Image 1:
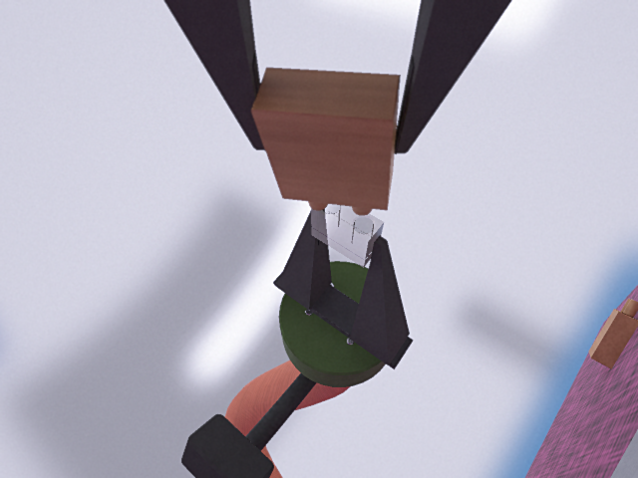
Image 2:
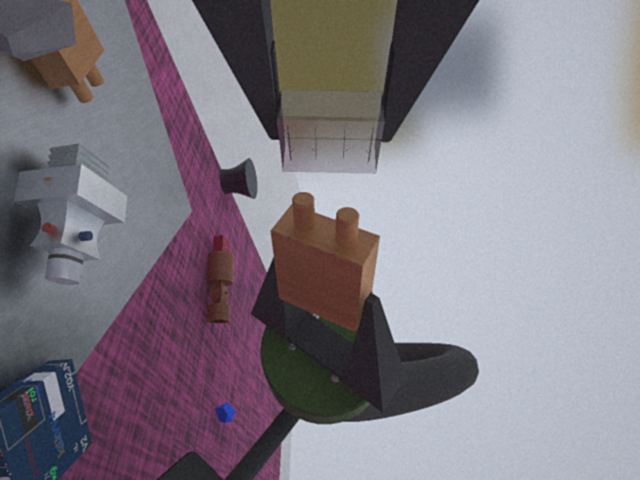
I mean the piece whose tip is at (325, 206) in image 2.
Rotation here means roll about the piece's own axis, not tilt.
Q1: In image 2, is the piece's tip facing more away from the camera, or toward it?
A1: toward

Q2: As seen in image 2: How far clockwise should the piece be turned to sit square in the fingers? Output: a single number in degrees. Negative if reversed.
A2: +9
